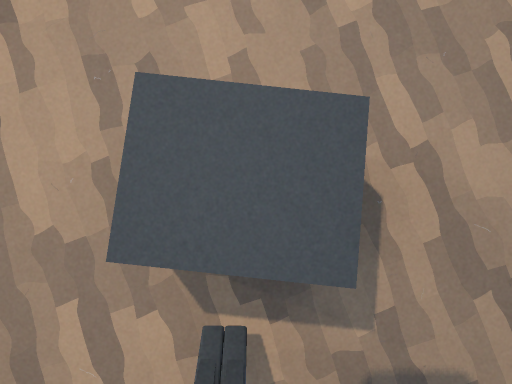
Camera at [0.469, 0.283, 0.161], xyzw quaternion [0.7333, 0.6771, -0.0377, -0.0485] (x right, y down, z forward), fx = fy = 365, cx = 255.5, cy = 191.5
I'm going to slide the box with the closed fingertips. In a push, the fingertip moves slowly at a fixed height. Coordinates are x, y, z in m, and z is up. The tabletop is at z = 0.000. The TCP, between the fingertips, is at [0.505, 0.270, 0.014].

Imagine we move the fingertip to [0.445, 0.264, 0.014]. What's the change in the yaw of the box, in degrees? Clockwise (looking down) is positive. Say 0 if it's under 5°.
29
